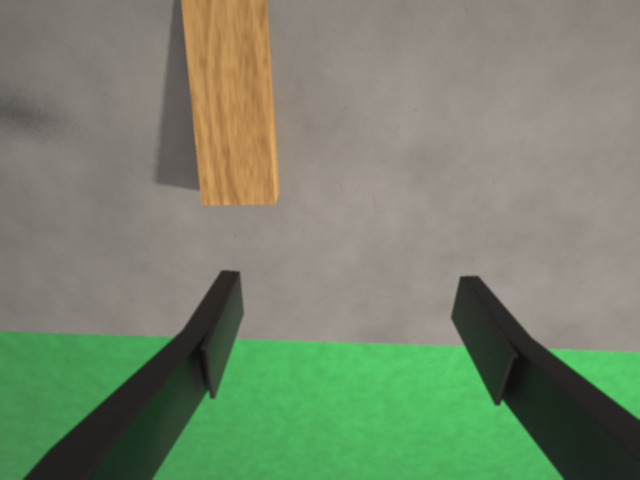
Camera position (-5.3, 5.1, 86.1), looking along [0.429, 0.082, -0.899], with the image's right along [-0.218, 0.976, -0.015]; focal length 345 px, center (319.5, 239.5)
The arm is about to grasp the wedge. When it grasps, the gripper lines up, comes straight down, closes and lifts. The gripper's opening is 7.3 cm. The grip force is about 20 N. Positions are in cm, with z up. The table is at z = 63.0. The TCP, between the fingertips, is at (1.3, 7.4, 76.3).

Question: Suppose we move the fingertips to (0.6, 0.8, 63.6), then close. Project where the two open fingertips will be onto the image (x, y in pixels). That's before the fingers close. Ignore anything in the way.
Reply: (184, 152) and (296, 154)

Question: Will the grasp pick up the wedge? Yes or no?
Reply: Yes

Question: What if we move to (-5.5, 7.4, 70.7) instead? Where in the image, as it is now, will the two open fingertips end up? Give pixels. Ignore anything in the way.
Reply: (292, 77) and (474, 80)

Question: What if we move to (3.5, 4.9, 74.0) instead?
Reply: (189, 293) and (361, 297)

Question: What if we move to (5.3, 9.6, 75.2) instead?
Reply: (287, 365) and (458, 369)

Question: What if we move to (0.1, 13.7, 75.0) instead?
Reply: (419, 279) and (614, 284)

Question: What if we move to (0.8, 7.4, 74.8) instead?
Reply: (252, 258) and (446, 263)

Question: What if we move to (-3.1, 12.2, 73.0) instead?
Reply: (397, 174) and (587, 178)

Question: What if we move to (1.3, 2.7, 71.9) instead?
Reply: (158, 216) and (321, 219)

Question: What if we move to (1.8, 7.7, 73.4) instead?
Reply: (262, 264) and (433, 268)
